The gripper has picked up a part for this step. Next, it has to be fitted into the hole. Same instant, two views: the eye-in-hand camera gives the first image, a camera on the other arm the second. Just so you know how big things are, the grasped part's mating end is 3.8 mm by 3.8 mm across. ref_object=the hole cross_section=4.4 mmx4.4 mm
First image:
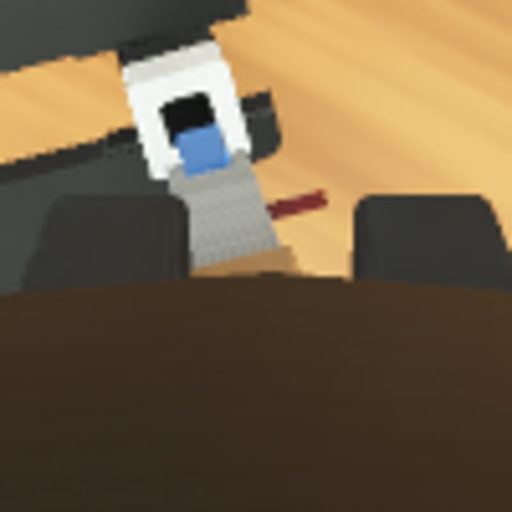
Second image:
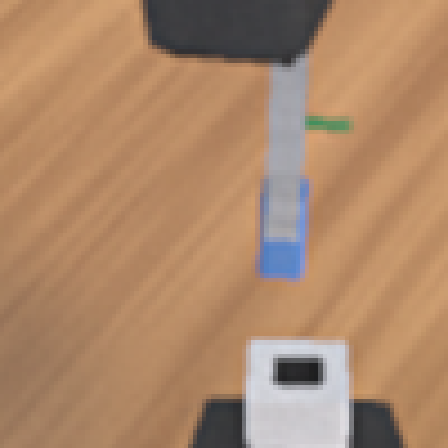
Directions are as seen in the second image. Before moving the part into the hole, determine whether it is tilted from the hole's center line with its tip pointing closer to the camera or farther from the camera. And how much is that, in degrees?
farther, 2°
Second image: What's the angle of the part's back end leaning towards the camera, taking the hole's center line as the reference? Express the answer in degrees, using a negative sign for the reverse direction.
2
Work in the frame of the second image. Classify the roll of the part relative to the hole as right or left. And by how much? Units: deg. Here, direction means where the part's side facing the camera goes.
Can't tell exactly from this view: somewhere between 8° left and 20° right. I'd look again from closer, or from another side.
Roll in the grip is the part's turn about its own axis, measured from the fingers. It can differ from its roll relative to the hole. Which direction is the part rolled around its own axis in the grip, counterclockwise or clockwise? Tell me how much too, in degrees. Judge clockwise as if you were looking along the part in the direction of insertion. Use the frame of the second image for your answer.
Unclear from this view: probably between 7° counterclockwise and 35° counterclockwise. I'd look again from closer, or from another side.
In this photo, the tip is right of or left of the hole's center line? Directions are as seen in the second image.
left
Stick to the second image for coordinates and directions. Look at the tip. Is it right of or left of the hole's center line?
left
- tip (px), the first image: [202, 149]
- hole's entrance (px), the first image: [189, 120]
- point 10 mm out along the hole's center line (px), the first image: [204, 159]
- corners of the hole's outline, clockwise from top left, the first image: [159, 105], [207, 91], [219, 136], [172, 150]
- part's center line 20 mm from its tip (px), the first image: [232, 252]
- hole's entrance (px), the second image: [298, 371]
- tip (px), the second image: [281, 266]
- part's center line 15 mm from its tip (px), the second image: [288, 113]
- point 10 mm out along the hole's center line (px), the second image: [299, 282]
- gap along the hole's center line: 0.0116 m
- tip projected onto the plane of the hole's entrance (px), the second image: [281, 370]
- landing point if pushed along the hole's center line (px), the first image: [185, 104]
